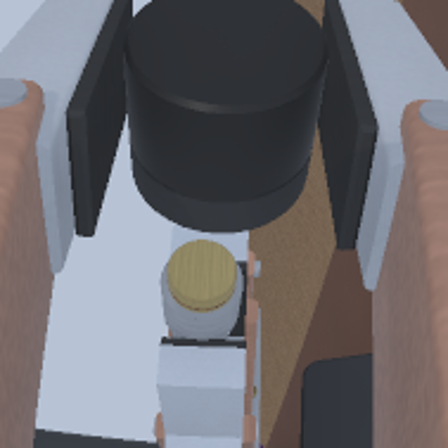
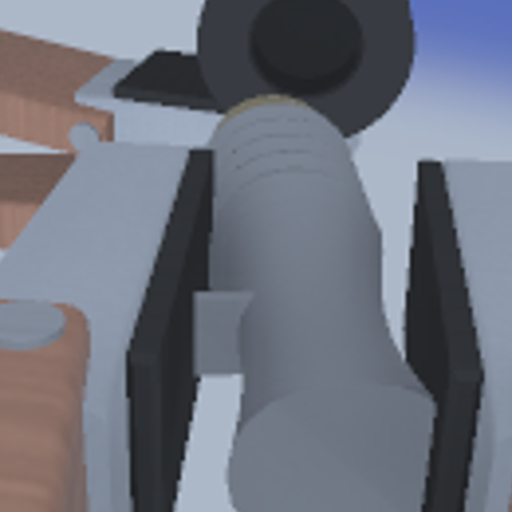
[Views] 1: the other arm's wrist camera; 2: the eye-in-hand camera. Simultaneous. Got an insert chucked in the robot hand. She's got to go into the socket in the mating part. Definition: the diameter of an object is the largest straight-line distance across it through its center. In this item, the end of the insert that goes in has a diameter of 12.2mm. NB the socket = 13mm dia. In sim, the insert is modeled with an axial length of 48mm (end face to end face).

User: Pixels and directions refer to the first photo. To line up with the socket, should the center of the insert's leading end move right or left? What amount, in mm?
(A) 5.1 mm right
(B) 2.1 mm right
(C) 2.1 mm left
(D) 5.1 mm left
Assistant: B

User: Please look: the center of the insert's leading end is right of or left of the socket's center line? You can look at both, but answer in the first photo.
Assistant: Left

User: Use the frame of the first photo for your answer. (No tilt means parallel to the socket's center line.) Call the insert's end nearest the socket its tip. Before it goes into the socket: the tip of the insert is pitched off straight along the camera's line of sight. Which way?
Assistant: Toward the lens

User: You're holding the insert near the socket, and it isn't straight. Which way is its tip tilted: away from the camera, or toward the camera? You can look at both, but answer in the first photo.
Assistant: toward

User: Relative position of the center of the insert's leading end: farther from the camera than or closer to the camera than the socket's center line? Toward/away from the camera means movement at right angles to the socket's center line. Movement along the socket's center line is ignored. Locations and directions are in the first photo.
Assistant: Closer
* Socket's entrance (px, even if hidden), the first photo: (219, 162)
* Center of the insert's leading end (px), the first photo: (202, 269)
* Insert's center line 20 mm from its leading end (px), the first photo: (201, 308)
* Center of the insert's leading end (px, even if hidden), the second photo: (269, 149)
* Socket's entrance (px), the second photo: (305, 45)
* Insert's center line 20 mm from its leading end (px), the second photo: (292, 250)
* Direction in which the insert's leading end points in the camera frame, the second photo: [-0.10, -0.41, 0.91]
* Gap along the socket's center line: 25.7 mm
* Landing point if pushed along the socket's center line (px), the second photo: (282, 60)
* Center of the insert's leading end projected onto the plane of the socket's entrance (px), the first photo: (205, 175)
